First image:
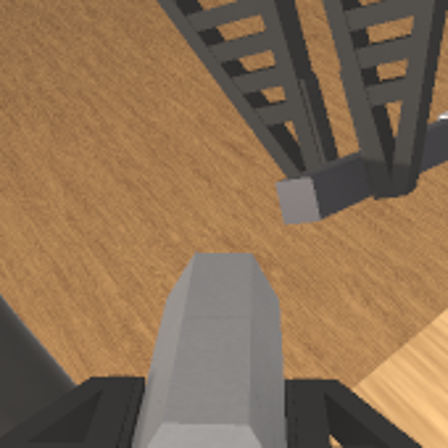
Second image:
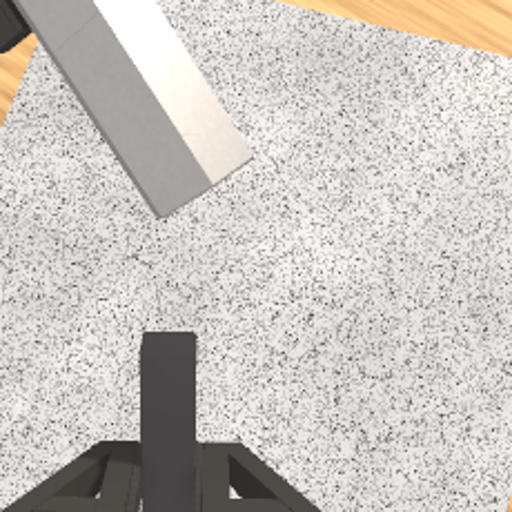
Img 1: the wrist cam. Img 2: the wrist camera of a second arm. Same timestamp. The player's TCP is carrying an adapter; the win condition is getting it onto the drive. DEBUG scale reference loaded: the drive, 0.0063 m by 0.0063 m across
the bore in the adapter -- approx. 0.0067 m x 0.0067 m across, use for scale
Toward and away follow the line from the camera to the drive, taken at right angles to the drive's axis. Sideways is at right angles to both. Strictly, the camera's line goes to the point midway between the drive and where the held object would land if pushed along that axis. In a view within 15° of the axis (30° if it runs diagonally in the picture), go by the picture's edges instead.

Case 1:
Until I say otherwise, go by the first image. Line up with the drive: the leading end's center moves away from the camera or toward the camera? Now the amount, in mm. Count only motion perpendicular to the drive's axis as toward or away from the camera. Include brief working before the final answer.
The first image: leading end at (223, 298), drive at (297, 201)
The second image: leading end at (204, 189), drive at (168, 342)
Let g be the gap along the axis, d the offset away from the first image's camera, and s the offset downward in the first image
s ≈ 7.7 mm
In the first image it looks 14.1 mm out along the axis: 0.59 g + 0.81 d - 0.04 s = 14.1
In the second image it looks 18.2 mm out along the axis: 0.91 g + 0.09 d + 0.4 s = 18.2
Solving: g = 16.0 mm, d = 6.1 mm
So: 6.1 mm toward

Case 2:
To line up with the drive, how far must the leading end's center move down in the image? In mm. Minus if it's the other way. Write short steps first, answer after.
Leading end at (223, 298), drive at (297, 201)
Gap along the axis ≈ 15.9 mm
Pushed straight on, it lands at (289, 265)
Its miss has a component of 54.0 px down in the image
Scale that way ≈ 7.02 px/mm
Offset = 54.0 / 7.02 = 7.7 mm
So: -7.7

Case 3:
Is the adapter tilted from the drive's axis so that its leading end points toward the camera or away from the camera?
away

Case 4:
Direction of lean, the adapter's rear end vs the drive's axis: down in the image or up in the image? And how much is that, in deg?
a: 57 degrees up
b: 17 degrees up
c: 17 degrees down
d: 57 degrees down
c

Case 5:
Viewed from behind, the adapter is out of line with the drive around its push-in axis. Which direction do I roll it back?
Counterclockwise

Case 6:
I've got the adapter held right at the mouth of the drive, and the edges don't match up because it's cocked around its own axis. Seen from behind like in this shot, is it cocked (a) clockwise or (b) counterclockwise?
a
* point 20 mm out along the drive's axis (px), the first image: (212, 237)
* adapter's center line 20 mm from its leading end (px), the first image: (217, 363)
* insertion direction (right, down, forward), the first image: [0.59, -0.17, 0.79]
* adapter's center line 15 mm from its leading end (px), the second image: (134, 82)
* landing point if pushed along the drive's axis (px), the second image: (203, 313)

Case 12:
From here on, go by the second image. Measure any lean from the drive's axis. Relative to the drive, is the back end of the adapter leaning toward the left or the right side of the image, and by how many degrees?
Toward the left side, 33 degrees
